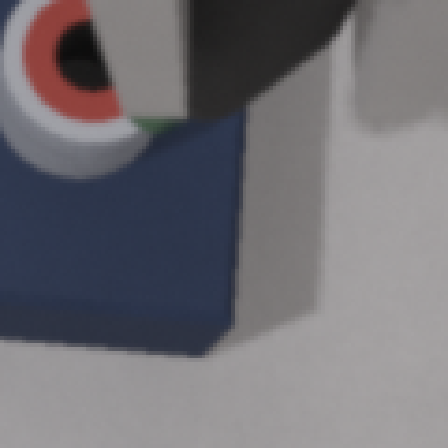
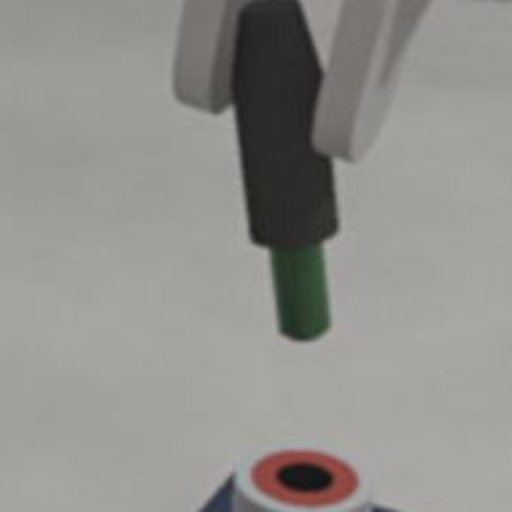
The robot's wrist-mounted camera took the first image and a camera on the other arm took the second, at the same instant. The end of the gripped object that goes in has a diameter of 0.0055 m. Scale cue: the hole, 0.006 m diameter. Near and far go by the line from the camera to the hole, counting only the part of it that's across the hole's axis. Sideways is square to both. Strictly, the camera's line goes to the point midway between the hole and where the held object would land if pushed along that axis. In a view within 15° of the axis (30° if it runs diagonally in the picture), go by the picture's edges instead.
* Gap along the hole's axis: 12.3 mm
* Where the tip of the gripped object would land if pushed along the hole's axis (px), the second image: (296, 439)
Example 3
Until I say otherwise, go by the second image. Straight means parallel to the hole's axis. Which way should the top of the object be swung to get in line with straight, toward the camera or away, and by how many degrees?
Toward the camera, 2.6°
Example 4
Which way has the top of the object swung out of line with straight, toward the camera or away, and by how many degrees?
Away from the camera, 2.6°
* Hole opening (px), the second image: (304, 477)
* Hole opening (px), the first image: (92, 55)
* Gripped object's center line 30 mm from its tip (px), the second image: (273, 41)
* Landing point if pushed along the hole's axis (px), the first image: (131, 142)
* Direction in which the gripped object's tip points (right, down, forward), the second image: [0.12, 0.88, 0.46]
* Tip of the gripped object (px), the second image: (305, 334)
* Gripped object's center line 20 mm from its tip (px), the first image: (247, 19)
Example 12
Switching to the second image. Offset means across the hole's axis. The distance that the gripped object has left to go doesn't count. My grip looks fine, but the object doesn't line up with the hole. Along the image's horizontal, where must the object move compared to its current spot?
To the right of it.
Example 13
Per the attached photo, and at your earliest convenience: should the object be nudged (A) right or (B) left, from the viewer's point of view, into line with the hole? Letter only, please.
A
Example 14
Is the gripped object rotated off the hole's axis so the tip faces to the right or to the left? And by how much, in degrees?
Right, 10.3°
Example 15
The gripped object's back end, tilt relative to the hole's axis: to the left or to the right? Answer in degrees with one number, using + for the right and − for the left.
-10.3
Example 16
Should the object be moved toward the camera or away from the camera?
toward the camera
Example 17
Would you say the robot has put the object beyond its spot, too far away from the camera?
Yes
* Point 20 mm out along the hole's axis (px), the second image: (321, 299)
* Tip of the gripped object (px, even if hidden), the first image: (151, 99)
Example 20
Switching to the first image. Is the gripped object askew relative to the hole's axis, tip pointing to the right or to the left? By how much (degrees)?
Left, 9.8°
